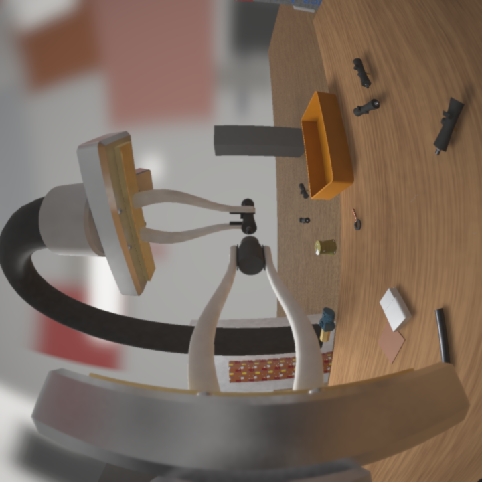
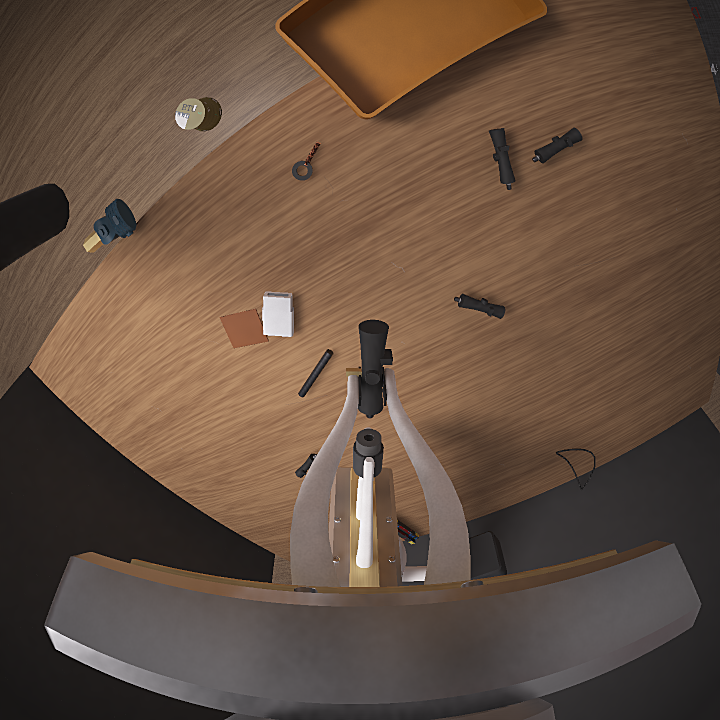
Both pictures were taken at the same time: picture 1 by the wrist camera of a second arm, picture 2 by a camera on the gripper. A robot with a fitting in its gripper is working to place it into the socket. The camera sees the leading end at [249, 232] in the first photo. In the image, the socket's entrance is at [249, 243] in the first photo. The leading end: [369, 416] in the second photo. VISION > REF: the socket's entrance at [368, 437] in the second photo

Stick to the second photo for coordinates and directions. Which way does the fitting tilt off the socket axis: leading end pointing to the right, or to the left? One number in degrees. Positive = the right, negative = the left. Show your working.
Leading end at [369, 416]
30 mm back along its center line: [372, 363]
If it were straight, that would be at [372, 363]
The difference has a component of 0.0 px to the right
At about 2.37 px/mm, that's 0.0 / 2.37 = 0.0 mm
Its rear end leans asin(0.0 / 30) = 0° that way
Answer: 0
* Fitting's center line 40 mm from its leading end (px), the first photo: [248, 208]
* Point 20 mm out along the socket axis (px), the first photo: [249, 228]
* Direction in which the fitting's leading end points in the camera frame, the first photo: [0.00, 0.56, -0.83]
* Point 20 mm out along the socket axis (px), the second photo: [370, 407]
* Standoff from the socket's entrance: 14.6 mm
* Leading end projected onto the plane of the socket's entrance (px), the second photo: [368, 437]
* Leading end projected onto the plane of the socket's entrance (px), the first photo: [250, 243]
